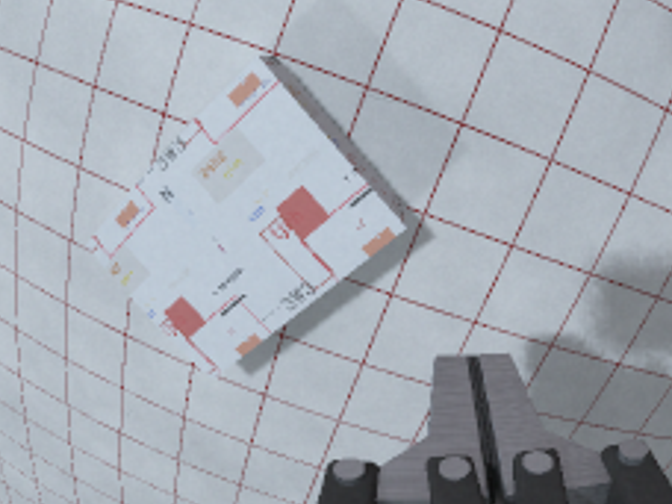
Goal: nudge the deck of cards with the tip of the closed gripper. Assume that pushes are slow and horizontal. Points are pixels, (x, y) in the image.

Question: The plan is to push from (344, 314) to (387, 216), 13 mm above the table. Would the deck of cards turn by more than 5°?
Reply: Yes.
